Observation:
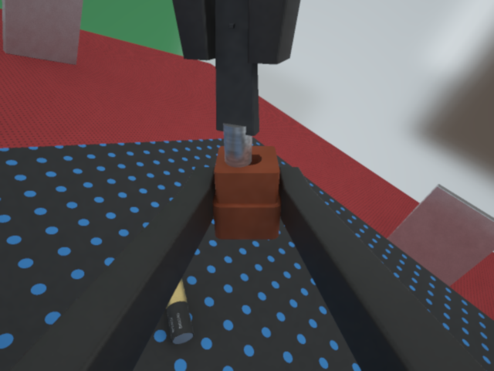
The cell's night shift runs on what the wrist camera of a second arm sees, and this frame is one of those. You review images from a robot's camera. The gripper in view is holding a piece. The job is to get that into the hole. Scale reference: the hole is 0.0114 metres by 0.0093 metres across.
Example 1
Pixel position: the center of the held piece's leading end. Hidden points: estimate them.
(238, 161)
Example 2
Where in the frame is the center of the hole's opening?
(246, 158)
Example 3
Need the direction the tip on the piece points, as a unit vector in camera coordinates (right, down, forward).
[0.00, 0.84, 0.54]
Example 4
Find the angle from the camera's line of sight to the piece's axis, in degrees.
62
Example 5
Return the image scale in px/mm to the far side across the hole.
1.2
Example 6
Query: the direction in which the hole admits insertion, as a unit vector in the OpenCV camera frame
[0.00, 0.85, 0.53]
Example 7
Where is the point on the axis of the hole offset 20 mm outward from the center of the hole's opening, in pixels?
(246, 105)
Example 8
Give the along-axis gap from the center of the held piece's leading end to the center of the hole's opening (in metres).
0.000
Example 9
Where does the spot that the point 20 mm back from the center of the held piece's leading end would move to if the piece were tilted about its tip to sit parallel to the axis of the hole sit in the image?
(237, 107)
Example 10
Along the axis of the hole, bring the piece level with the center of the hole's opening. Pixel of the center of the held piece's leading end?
(238, 161)
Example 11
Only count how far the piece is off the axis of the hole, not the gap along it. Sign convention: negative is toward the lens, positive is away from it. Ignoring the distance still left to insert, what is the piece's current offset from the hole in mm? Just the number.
-3
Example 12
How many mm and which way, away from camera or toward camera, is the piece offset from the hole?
3 mm toward the camera.
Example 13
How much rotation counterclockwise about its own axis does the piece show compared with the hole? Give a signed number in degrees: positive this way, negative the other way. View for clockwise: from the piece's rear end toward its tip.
-22
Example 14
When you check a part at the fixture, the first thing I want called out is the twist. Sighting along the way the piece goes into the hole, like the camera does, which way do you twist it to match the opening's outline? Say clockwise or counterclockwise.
counterclockwise
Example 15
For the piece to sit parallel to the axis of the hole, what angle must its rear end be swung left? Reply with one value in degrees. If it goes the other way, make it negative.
0
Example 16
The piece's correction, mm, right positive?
3 mm
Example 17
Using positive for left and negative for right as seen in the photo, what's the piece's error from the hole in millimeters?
+3 mm
